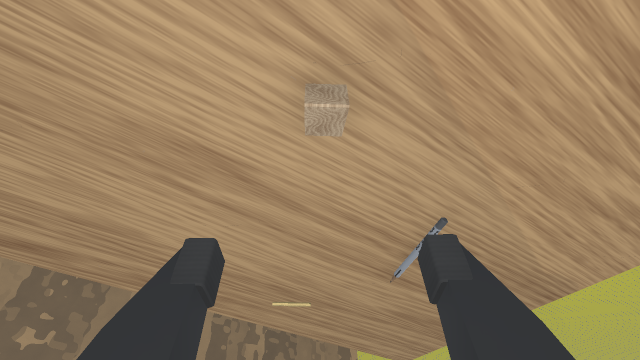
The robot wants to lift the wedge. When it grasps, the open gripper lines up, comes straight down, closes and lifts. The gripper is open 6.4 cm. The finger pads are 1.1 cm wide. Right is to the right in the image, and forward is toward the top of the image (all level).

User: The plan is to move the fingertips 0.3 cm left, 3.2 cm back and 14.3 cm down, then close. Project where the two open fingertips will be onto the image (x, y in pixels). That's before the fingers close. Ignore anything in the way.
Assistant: (270, 111) and (358, 110)

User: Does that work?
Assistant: Yes

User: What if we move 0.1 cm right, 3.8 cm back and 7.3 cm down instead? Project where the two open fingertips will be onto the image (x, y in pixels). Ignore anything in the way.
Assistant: (265, 183) and (376, 181)

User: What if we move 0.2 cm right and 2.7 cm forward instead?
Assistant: (207, 188) and (450, 184)

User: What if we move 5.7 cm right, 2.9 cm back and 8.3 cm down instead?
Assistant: (361, 159) and (472, 158)

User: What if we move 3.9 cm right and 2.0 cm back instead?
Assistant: (340, 282) and (514, 279)

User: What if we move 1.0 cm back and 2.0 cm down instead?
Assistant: (238, 222) and (402, 219)

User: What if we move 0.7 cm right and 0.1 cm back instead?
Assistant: (244, 251) and (442, 248)

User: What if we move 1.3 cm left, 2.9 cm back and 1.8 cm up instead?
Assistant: (190, 343) and (378, 340)

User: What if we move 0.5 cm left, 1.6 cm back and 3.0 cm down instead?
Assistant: (234, 213) and (384, 210)
